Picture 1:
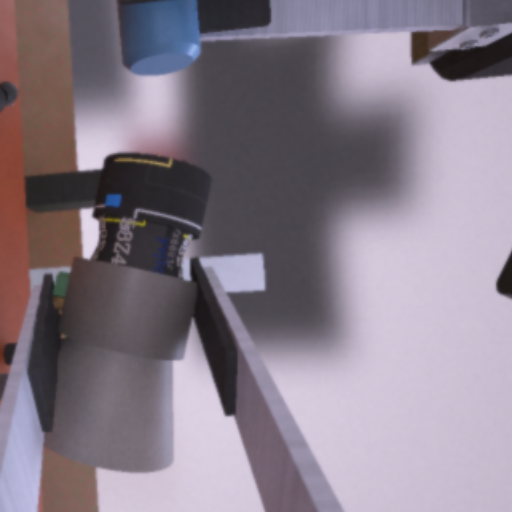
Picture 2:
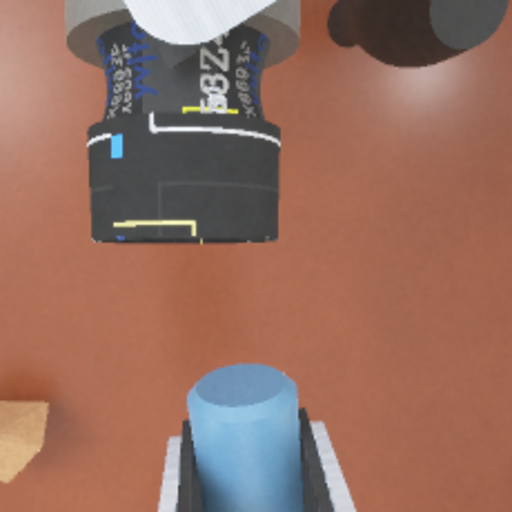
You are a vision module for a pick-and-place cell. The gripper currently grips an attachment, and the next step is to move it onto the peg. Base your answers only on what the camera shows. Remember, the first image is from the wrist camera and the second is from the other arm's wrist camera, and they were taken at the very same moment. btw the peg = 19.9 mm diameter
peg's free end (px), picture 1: x=161, y=65
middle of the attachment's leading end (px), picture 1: x=157, y=169
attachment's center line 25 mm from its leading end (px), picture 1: x=138, y=258
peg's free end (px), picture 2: x=240, y=384
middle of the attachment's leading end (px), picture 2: x=185, y=241
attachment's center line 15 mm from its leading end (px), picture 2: x=184, y=142
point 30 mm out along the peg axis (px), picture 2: x=222, y=213
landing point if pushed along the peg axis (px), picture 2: x=204, y=380
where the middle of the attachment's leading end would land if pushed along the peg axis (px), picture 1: x=148, y=75
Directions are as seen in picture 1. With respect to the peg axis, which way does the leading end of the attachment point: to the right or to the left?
right
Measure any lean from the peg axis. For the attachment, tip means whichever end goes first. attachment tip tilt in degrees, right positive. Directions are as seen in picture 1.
16.9
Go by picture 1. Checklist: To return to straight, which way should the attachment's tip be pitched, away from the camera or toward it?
The tip should be pitched 8.2° toward the camera.
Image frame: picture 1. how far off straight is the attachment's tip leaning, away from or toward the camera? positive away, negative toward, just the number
+8.2°
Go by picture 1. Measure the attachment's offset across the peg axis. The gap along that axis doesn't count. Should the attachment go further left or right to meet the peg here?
right
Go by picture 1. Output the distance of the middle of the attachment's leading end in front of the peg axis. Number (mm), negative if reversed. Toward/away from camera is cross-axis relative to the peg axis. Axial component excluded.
-6.3
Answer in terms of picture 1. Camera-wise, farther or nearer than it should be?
Farther
